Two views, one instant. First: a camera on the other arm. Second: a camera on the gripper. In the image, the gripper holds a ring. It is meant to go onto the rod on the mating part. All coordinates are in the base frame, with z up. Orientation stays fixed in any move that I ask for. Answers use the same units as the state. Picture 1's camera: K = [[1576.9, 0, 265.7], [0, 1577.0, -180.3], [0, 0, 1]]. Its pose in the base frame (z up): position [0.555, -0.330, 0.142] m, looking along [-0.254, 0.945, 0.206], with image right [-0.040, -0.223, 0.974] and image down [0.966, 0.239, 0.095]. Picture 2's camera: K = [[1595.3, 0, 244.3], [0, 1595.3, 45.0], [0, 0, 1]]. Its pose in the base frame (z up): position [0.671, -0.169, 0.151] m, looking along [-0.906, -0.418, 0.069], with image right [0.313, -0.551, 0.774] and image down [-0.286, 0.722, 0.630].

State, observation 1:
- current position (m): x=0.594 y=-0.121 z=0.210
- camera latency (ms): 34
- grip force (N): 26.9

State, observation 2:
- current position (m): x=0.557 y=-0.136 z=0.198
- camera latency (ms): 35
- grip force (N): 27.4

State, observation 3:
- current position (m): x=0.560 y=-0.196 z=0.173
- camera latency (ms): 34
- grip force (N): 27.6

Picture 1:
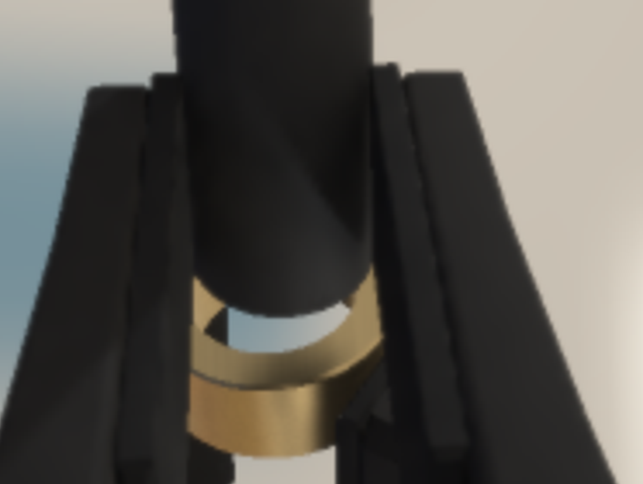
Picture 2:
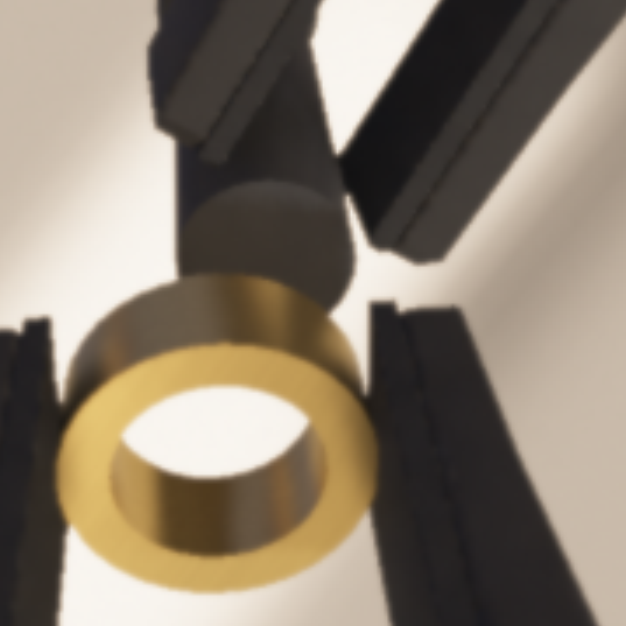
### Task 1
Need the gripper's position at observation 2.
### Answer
x=0.557 y=-0.136 z=0.198
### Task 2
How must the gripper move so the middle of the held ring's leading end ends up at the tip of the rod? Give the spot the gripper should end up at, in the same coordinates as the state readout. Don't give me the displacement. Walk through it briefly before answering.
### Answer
Now at x=0.560 y=-0.196 z=0.173
Move by x=-0.003 y=-0.011 z=-0.002
x: 0.560 - 0.003 = 0.557
y: -0.196 - 0.011 = -0.207
z: 0.173 - 0.002 = 0.171
Answer: x=0.557 y=-0.207 z=0.171
